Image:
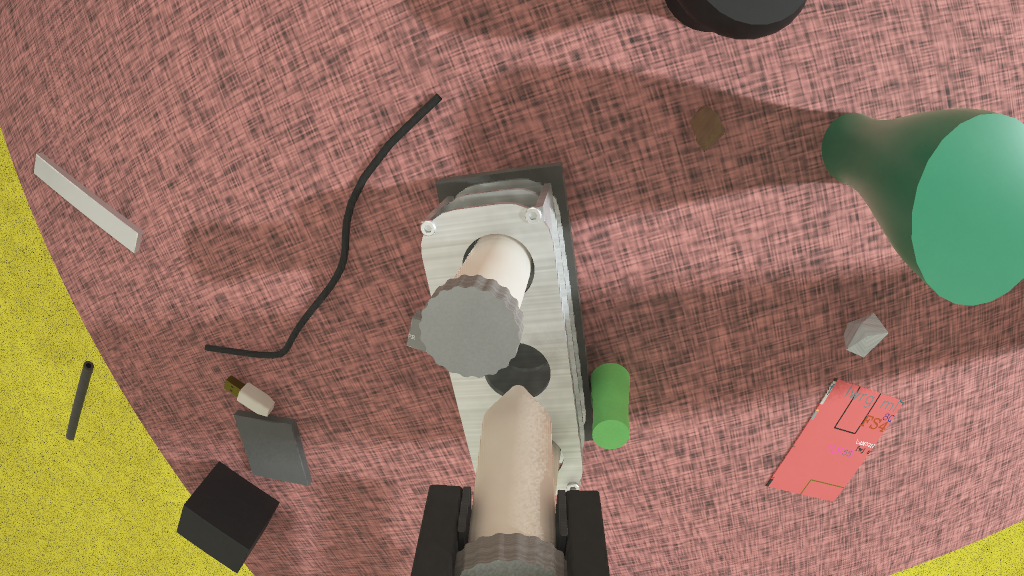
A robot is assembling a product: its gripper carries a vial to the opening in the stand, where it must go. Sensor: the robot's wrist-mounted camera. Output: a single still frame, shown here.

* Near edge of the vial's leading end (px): (519, 385)
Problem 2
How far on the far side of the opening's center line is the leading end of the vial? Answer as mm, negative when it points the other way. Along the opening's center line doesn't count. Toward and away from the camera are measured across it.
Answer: -1.3
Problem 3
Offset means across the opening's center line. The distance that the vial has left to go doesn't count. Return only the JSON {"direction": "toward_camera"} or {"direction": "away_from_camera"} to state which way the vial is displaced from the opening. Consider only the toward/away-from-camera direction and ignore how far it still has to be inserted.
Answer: {"direction": "toward_camera"}
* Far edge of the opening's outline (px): (510, 398)
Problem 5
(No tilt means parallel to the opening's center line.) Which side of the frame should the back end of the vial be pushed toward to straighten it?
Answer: Left
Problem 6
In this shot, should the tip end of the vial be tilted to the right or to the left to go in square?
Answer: It should be tilted to the right.
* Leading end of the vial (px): (518, 391)
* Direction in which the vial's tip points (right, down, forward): [0.03, -0.40, 0.92]
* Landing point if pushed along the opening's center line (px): (523, 371)
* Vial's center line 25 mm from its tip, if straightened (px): (508, 429)
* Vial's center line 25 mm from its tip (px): (516, 430)
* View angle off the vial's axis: 34°
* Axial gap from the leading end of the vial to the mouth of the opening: 15.7 mm
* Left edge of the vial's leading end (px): (510, 390)
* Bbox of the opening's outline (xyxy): [483, 342, 550, 400]
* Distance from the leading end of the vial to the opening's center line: 2.7 mm
